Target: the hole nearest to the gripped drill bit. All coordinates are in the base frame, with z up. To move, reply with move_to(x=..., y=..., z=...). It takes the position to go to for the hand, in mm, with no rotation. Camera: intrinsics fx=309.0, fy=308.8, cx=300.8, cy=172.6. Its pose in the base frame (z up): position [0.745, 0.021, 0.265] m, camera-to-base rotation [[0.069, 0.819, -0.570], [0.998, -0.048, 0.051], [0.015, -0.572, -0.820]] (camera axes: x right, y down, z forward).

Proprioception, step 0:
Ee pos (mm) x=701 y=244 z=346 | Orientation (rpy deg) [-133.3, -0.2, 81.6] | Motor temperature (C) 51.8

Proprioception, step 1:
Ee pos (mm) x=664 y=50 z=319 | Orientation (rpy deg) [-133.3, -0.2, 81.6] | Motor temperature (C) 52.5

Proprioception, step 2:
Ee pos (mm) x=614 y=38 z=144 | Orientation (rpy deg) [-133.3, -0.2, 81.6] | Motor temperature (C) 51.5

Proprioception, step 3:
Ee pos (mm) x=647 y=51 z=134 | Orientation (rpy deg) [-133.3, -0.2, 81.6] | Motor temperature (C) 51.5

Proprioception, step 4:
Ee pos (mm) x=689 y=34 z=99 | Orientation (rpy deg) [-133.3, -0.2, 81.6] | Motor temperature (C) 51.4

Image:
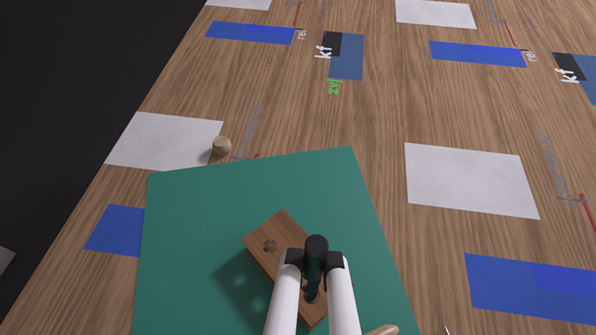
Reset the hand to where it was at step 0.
move_to(x=701, y=244, z=346)
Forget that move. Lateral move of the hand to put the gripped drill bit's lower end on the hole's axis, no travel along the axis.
move_to(x=686, y=36, z=99)
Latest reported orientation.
[-133.3, -0.2, 81.6]
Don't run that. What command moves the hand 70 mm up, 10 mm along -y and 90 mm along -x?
move_to(x=599, y=24, z=169)
